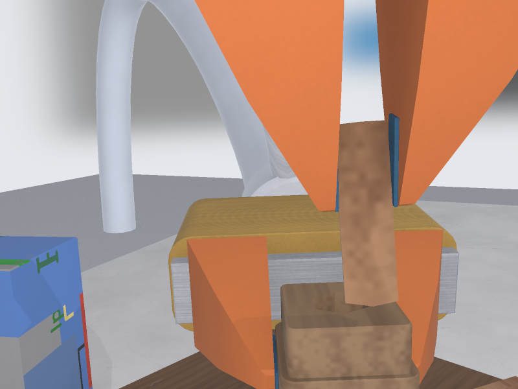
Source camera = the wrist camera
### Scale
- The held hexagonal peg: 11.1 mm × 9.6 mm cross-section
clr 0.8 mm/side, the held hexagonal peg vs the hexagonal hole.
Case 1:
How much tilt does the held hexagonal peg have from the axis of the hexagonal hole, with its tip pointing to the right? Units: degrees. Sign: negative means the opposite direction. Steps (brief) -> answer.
Tip at (370, 297)
30 mm back along its center line: (360, 139)
If it were straight, that would be at (370, 139)
The difference has a component of 10.2 px to the left
At about 5.56 px/mm, that's 10.2 / 5.56 = 1.8 mm
Its tail end leans asin(1.8 / 30) = 3° that way, so its tip points to the right
Answer: 3
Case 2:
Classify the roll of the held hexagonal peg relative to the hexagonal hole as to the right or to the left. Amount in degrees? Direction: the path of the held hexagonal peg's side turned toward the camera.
8° left
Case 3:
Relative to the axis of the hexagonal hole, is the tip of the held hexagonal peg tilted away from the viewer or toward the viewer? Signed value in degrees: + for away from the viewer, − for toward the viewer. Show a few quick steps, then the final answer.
If it were straight, the held hexagonal peg would be seen about 69° from end-on
It's seen about 74° from end-on
Its tail end leans 74 - 69 = 5° away from the viewer, so its tip points toward the viewer
Answer: -5
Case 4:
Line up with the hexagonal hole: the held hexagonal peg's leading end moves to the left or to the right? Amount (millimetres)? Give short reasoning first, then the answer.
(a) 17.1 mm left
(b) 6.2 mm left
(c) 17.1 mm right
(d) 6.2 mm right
Tip at (370, 297), hexagonal hole at (339, 302)
Gap along the axis ≈ 5.2 mm
Pushed straight in, it lands at (370, 323)
Its miss has a component of 31.0 px to the right
Scale that way ≈ 5.01 px/mm
Offset = 31.0 / 5.01 = 6.2 mm
Answer: b
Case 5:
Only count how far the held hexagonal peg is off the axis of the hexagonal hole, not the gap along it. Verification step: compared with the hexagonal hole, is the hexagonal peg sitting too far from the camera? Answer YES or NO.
NO
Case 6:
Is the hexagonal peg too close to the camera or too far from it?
Too close
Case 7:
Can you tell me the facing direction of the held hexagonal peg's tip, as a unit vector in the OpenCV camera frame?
[0.08, 0.99, 0.07]
